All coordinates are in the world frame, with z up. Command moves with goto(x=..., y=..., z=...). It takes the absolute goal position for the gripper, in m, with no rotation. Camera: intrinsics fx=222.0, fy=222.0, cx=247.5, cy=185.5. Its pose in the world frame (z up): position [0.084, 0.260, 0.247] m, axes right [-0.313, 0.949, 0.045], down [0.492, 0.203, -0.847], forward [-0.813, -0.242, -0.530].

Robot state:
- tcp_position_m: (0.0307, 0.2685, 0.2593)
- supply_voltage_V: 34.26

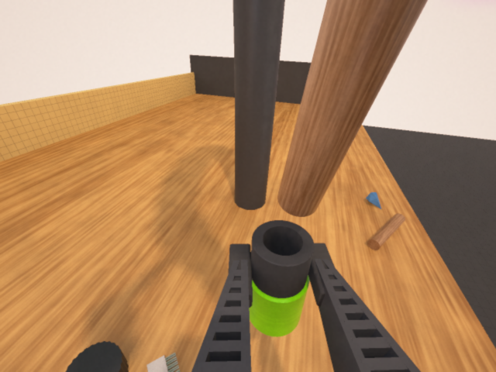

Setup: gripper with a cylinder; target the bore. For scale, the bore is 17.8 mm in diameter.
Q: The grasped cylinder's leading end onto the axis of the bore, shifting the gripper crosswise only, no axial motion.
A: goto(x=0.0358, y=0.2651, z=0.2592)
